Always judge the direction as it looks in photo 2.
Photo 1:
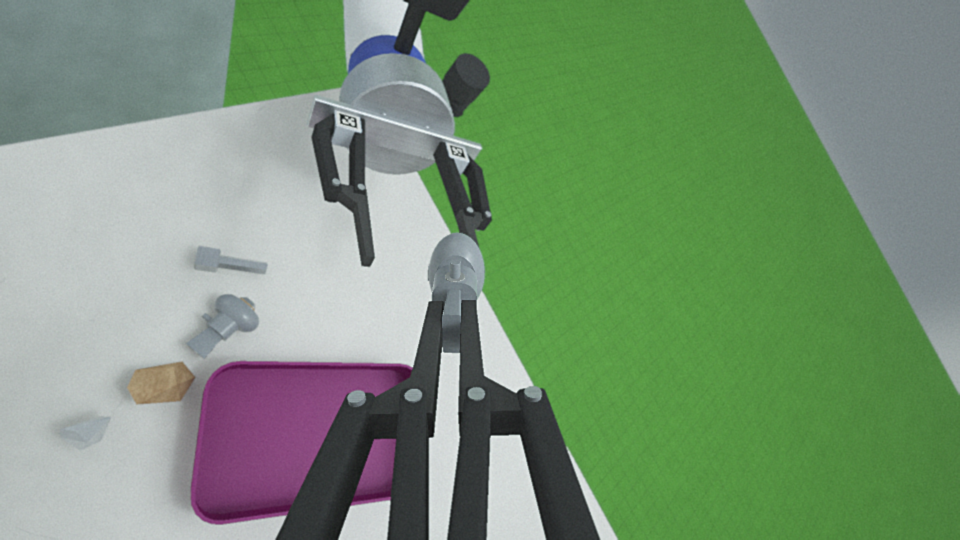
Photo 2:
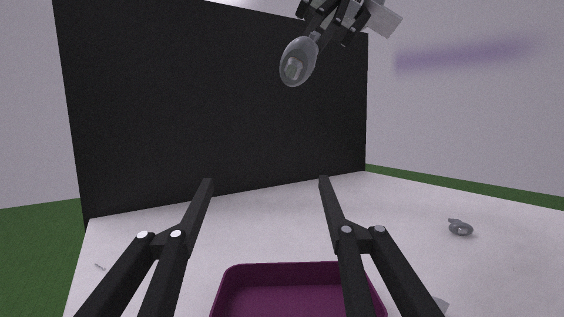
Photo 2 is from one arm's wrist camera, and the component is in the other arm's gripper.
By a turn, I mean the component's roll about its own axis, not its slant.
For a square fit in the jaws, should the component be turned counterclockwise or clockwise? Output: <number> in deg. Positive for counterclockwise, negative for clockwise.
-3.2
